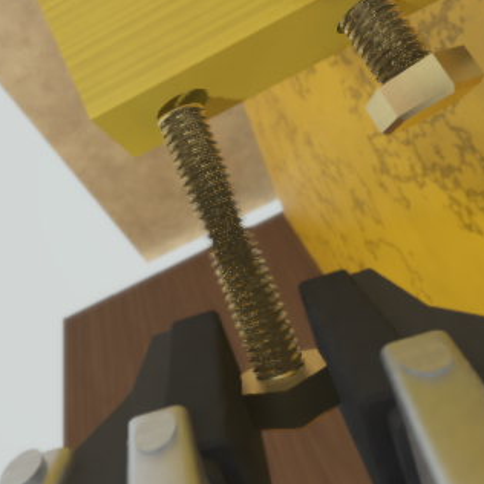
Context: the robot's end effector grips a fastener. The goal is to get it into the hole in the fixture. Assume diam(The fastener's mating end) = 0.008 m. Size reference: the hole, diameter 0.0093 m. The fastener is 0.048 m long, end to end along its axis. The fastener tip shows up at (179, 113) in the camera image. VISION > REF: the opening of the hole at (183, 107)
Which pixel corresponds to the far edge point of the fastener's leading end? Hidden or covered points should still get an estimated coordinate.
(183, 119)
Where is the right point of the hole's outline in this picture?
(209, 93)
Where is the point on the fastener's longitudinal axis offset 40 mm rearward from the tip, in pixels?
(275, 358)
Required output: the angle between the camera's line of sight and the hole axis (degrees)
65.8°
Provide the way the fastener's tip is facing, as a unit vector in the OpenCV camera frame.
[-0.36, -0.93, 0.12]
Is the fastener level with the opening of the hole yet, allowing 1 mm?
Yes
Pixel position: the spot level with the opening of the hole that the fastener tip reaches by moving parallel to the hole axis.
(178, 110)
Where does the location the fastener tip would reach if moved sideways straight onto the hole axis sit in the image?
(185, 110)
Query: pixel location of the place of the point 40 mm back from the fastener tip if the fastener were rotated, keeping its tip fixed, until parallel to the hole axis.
(302, 356)
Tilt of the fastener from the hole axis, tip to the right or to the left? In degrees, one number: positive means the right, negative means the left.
5.2
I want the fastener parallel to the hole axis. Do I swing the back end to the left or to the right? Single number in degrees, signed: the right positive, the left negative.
5.2
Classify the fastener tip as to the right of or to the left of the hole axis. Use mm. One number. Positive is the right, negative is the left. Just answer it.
-1.0
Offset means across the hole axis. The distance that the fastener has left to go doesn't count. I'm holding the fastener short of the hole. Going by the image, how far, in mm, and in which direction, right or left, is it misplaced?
1.0 mm, left
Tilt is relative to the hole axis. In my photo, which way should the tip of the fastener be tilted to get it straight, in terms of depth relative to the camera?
Away from the camera
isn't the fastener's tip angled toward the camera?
yes
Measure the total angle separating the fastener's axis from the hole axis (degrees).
7.9°
